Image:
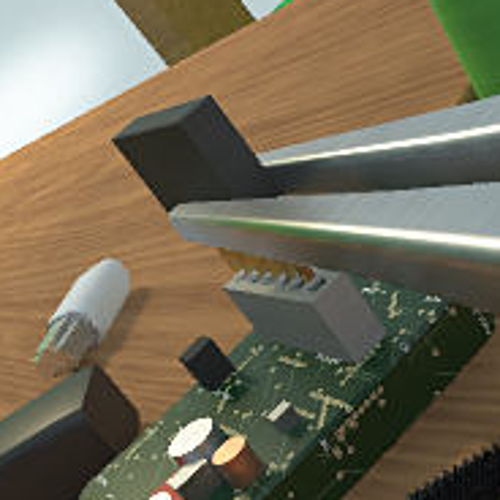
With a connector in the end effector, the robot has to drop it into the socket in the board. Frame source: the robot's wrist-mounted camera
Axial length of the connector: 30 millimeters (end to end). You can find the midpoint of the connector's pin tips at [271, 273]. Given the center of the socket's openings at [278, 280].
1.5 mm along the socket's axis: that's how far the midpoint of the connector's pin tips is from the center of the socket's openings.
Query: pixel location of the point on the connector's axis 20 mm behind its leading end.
[196, 172]
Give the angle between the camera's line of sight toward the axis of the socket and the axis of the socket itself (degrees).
70
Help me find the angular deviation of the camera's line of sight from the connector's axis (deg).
71
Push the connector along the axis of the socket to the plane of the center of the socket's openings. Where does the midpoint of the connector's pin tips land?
[276, 280]
